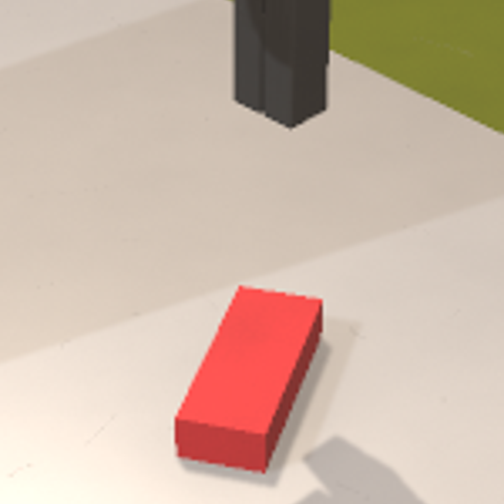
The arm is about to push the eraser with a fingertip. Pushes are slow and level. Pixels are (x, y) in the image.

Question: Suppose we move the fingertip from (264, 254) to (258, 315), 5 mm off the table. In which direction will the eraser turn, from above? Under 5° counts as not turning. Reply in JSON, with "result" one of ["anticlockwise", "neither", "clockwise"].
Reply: {"result": "neither"}
